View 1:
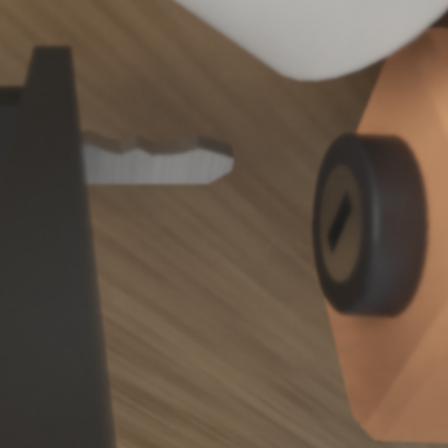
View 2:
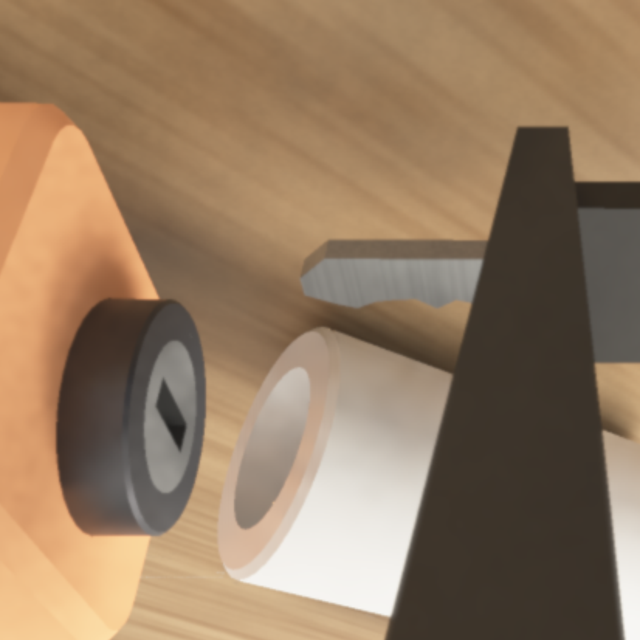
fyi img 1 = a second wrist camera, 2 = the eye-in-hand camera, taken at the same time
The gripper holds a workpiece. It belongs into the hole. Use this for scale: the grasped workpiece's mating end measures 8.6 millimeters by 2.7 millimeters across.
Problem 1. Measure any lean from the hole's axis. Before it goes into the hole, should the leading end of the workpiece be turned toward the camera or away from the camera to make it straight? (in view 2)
toward
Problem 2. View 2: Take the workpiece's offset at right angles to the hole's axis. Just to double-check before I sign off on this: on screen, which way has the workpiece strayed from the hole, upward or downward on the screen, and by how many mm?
Upward, 14 mm
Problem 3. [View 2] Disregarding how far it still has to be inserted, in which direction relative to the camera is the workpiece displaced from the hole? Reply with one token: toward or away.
away
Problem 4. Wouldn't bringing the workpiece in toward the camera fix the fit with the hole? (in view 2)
Yes
